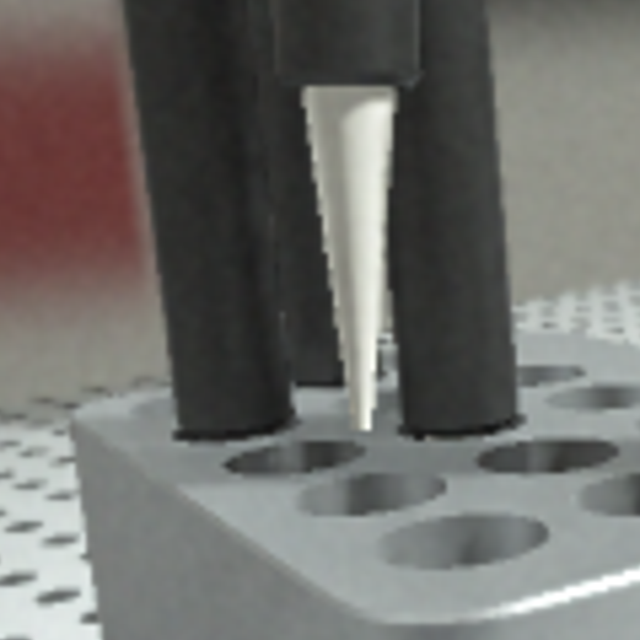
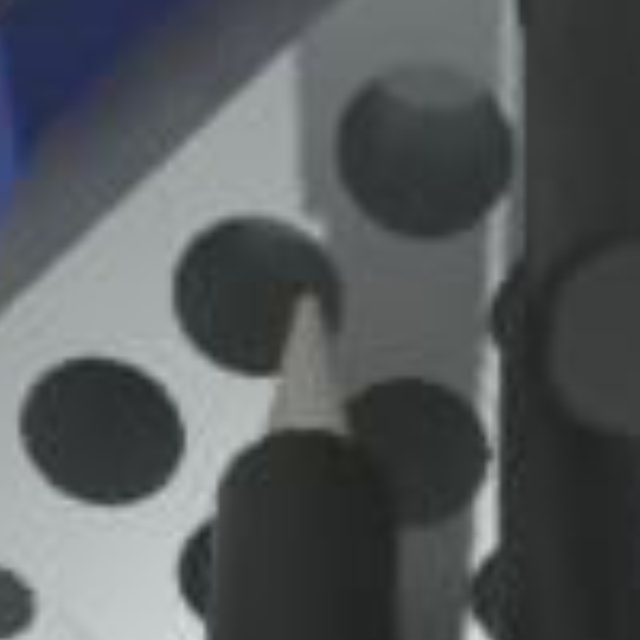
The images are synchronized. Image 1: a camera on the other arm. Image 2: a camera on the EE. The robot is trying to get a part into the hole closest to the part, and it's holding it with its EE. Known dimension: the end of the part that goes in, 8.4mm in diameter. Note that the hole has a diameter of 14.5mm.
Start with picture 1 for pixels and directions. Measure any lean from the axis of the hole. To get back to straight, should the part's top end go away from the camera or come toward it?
Toward

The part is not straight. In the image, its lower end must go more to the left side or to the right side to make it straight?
right

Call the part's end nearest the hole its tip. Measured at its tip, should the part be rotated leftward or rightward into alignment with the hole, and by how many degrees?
Rightward, 4°

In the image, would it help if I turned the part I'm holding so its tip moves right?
Yes

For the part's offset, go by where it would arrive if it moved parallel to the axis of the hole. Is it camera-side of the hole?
No.

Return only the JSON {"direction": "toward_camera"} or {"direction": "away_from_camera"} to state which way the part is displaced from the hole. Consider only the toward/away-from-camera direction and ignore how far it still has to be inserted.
{"direction": "away_from_camera"}

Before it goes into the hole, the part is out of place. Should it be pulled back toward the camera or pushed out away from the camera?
Pulled back
